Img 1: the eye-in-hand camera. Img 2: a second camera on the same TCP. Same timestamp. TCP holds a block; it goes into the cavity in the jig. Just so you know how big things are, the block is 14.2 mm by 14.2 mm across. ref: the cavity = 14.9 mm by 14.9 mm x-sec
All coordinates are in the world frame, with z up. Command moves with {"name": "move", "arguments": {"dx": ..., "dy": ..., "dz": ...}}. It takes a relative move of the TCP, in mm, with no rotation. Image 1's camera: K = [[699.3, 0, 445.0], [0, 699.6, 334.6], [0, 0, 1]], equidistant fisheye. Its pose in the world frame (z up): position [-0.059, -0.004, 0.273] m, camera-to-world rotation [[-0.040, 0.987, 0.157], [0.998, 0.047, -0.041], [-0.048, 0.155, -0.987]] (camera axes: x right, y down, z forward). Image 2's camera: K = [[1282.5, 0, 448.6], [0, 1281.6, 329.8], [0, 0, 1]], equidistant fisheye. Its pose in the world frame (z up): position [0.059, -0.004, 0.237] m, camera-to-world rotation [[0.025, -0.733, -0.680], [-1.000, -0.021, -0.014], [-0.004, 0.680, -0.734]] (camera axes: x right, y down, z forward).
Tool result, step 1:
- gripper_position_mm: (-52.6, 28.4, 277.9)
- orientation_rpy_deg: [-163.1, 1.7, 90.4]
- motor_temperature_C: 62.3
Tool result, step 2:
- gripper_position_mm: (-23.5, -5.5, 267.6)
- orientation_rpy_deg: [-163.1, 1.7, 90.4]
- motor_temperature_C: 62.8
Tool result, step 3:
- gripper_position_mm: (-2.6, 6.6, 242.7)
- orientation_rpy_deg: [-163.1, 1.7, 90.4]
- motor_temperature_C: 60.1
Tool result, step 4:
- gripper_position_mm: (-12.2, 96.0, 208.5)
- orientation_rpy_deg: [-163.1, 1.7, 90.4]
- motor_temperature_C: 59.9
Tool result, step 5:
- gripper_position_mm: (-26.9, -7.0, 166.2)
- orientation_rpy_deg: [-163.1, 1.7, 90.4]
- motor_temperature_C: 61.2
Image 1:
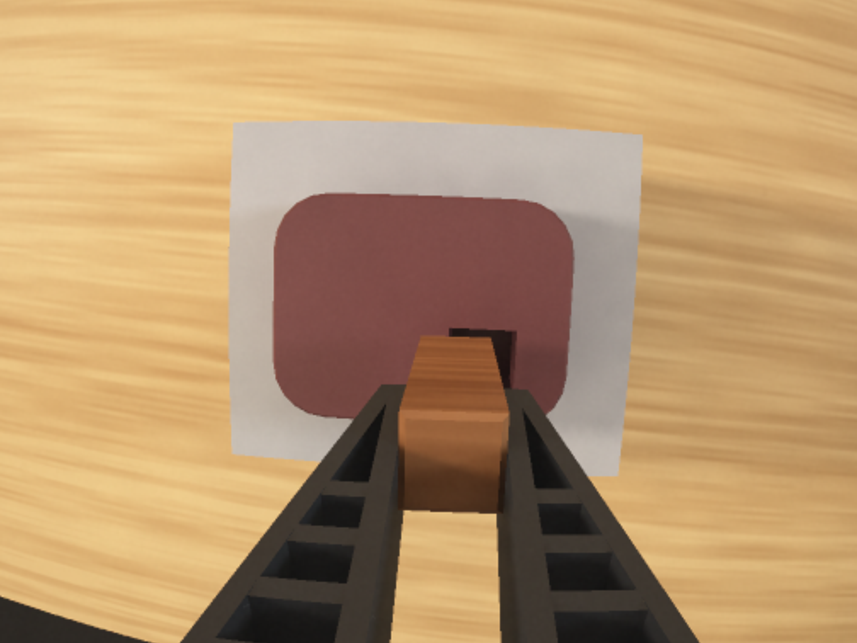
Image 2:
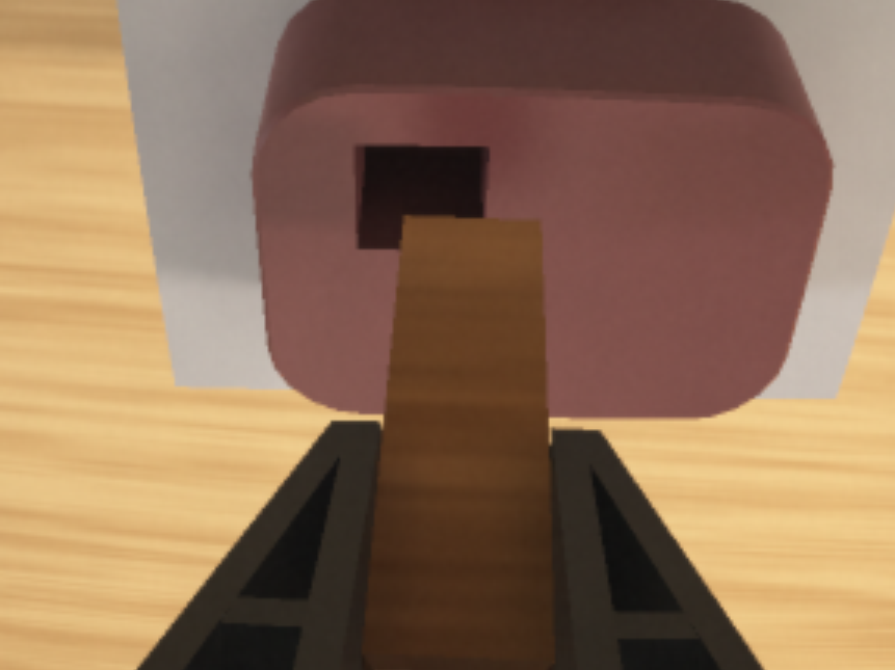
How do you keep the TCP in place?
{"name": "move", "arguments": {"dx": 0.0, "dy": 0.0, "dz": 0.0}}

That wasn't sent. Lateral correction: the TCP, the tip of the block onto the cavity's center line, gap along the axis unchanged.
{"name": "move", "arguments": {"dx": 0.4, "dy": 5.6, "dz": 0.0}}

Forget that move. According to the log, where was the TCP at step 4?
(-12.2, 96.0, 208.5)
